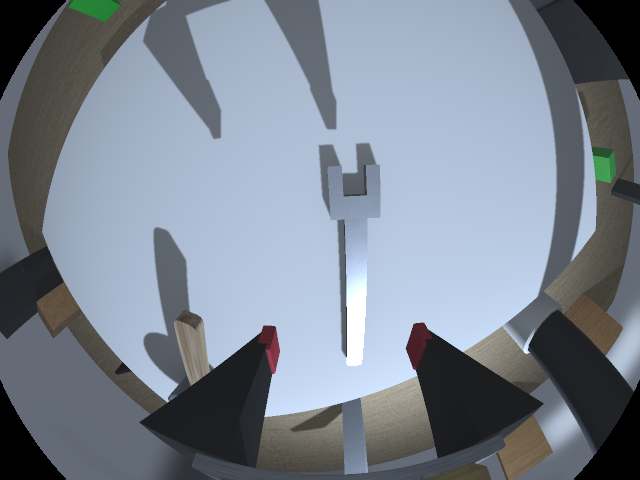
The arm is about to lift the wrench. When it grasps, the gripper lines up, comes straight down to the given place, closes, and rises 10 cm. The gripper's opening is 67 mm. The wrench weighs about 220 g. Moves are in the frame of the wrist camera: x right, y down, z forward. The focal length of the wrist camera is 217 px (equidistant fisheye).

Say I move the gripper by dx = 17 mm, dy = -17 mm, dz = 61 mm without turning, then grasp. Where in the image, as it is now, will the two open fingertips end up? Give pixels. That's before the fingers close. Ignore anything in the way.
(315, 283) and (401, 282)

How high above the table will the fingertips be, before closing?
6 mm

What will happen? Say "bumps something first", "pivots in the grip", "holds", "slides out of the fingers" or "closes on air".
holds

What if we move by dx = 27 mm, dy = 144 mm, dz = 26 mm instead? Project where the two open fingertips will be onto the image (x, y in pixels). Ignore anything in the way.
(326, 456) and (398, 449)

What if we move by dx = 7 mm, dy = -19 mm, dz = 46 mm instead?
(300, 285) and (395, 284)

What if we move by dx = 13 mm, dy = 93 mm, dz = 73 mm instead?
(311, 390) and (380, 387)

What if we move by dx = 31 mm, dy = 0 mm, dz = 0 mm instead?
(339, 340) and (456, 328)
